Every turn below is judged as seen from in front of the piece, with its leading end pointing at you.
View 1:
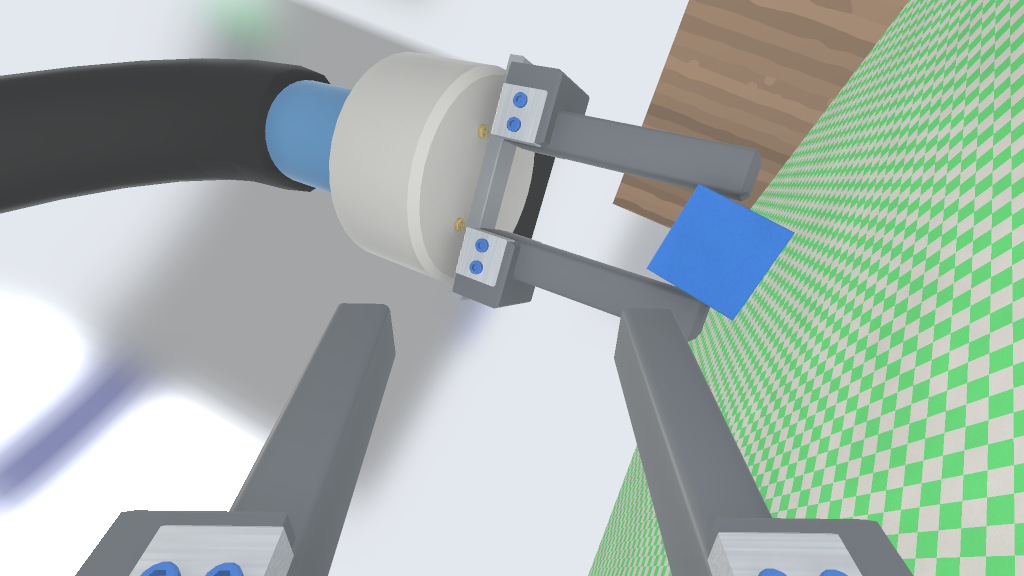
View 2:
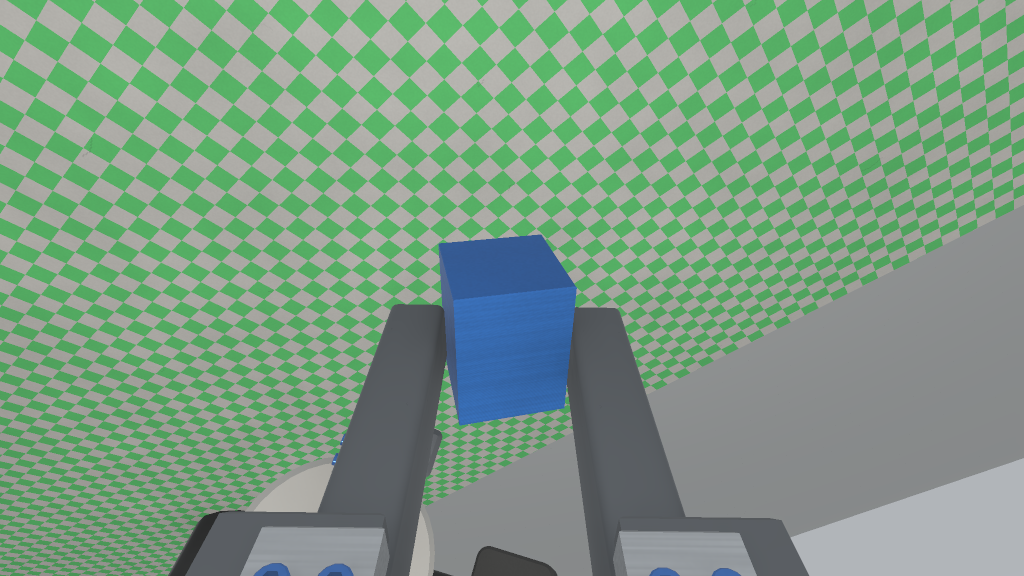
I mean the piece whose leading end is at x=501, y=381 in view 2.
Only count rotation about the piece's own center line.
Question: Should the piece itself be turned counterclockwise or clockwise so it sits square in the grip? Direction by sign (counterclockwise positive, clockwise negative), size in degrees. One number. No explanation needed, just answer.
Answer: 14
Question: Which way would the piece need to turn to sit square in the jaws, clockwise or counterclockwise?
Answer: counterclockwise
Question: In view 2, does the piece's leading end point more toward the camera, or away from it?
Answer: away
